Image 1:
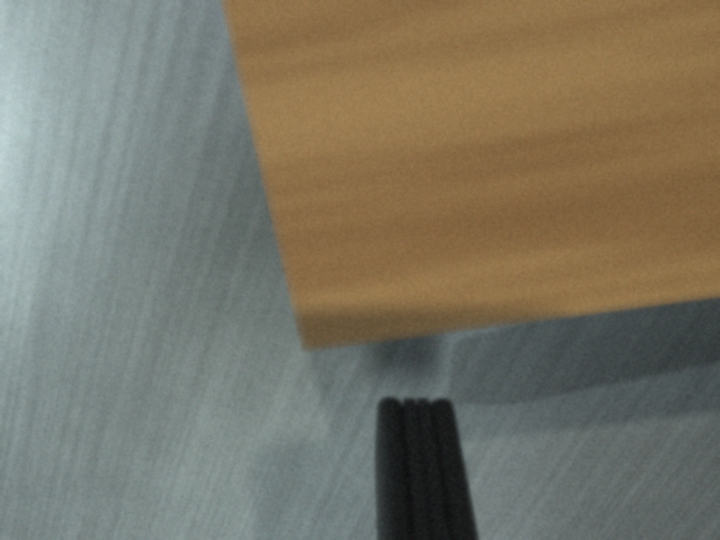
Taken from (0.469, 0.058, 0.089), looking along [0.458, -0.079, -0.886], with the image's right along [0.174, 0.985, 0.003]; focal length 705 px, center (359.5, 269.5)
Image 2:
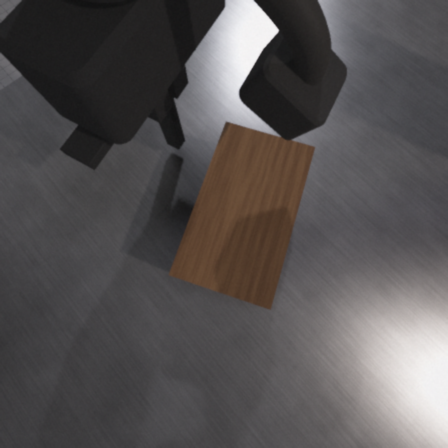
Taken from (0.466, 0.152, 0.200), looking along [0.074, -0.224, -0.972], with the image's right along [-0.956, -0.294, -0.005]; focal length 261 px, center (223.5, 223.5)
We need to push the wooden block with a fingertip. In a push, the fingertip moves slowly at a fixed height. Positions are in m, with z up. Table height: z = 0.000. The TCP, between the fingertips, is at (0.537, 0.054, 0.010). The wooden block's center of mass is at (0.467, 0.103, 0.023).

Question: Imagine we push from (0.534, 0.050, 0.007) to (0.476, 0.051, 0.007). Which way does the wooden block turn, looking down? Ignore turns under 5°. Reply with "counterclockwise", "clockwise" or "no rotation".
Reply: clockwise
